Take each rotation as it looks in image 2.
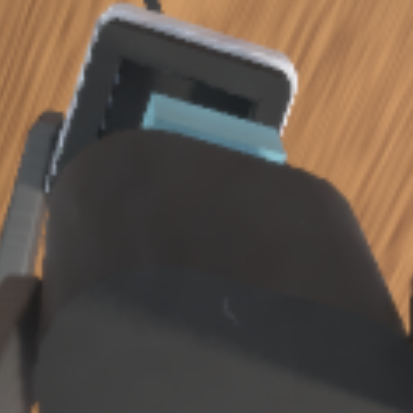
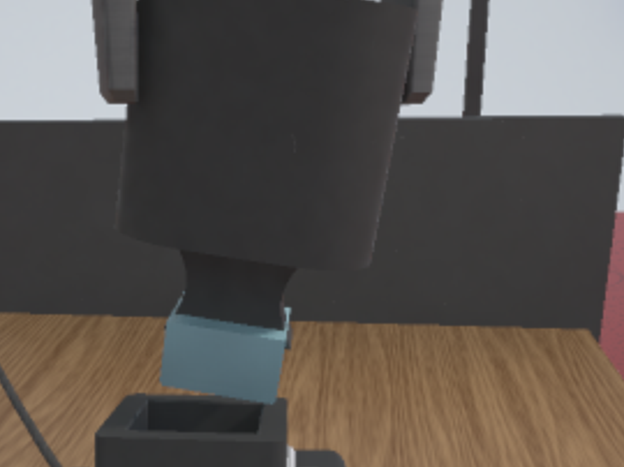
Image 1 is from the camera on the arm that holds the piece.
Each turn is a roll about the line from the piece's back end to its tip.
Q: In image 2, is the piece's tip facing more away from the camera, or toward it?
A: away

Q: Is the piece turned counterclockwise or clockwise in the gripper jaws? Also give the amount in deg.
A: clockwise, 20°
